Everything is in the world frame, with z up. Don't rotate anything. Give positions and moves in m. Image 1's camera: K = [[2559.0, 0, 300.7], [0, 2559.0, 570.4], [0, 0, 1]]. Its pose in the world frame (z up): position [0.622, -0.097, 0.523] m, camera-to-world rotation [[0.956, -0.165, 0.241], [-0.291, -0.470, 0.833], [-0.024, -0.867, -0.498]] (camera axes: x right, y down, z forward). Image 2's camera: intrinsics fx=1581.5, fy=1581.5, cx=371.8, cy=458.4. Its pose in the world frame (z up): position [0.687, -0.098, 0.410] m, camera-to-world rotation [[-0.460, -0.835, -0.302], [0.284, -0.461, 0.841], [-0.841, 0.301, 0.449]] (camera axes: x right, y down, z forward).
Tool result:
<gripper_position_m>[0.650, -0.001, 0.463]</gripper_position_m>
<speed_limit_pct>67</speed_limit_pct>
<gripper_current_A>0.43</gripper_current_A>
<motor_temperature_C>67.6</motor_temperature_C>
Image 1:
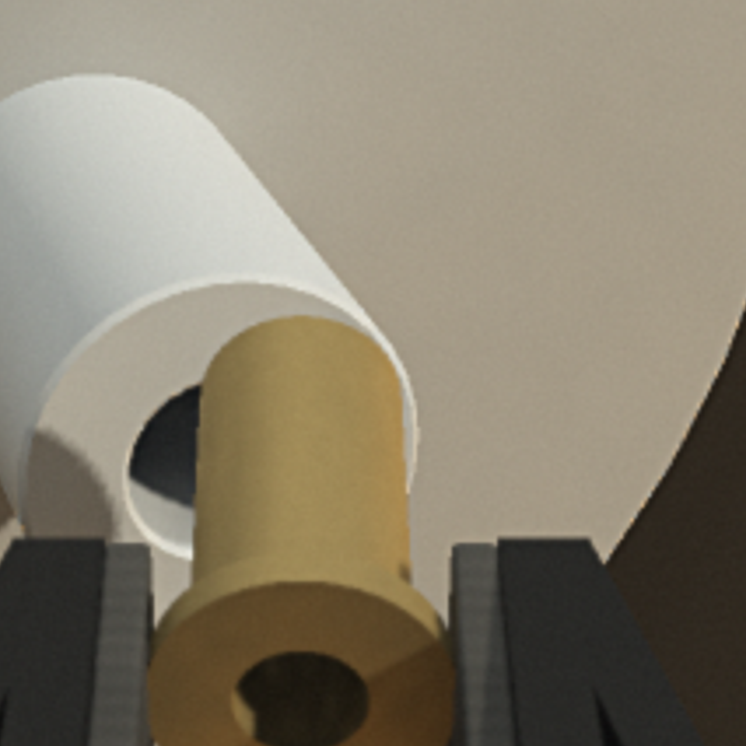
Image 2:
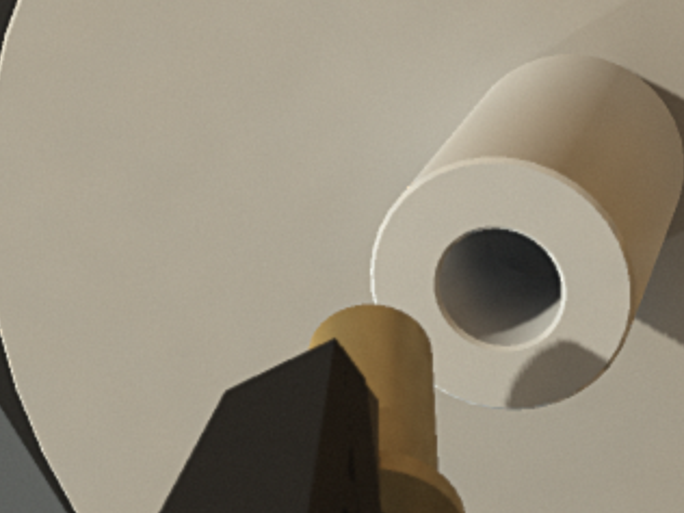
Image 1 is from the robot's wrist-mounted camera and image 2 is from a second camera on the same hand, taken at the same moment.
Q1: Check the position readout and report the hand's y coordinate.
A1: -0.001
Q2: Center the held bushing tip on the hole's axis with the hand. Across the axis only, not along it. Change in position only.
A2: [-0.002, 0.000, -0.009]
